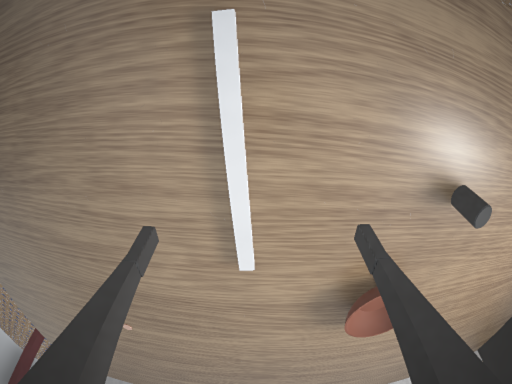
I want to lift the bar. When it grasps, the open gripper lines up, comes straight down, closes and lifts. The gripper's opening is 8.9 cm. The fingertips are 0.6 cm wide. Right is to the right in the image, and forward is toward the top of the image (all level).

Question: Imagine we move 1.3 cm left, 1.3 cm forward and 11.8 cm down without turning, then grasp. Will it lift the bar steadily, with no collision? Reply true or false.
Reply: true
